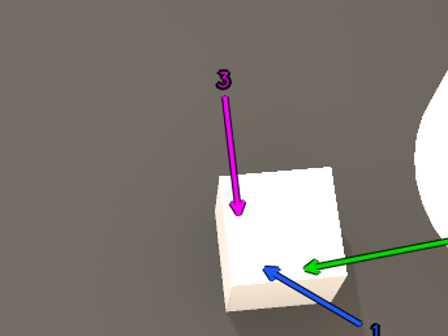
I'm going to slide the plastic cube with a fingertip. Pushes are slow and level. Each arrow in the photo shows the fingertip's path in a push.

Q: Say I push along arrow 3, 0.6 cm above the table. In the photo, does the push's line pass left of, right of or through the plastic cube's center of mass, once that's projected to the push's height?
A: Left of it

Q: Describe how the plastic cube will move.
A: It slides, and turns counterclockwise by about 10° (seen from above).
